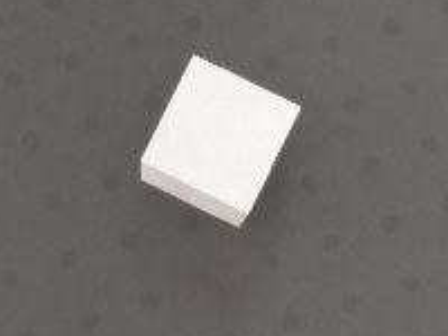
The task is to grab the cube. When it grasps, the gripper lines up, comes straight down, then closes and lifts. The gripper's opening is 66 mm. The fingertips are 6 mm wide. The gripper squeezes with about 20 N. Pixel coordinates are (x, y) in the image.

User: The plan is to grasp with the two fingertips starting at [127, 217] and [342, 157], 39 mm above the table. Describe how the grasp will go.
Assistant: The fingers miss it, and close on air.
